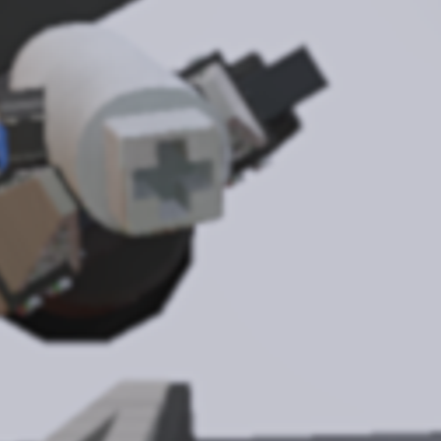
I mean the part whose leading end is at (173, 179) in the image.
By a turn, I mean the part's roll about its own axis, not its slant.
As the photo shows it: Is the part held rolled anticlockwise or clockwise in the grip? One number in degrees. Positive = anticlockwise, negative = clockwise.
-23
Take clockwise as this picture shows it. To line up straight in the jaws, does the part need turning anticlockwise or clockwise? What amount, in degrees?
23° anticlockwise
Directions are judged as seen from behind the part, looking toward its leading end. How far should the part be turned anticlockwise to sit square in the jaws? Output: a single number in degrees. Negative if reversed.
-23
